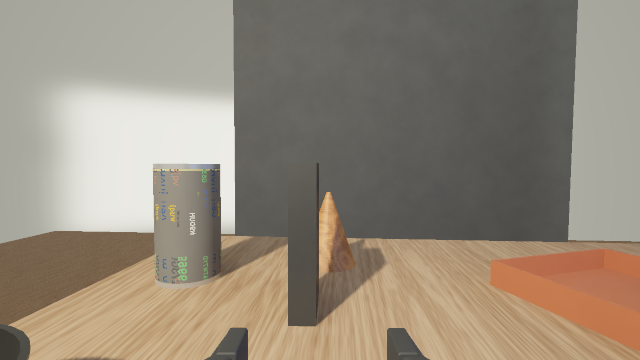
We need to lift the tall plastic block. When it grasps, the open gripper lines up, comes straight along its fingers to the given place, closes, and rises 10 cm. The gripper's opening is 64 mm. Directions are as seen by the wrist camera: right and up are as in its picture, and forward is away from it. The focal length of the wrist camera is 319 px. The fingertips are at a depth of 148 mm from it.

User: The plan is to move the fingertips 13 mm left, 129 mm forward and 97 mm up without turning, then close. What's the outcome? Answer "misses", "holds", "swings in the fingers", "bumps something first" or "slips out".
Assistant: holds

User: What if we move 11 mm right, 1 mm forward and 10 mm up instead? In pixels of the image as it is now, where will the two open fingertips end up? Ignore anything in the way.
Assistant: (273, 332) and (410, 332)

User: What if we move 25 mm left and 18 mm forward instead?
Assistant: (208, 335) and (331, 335)
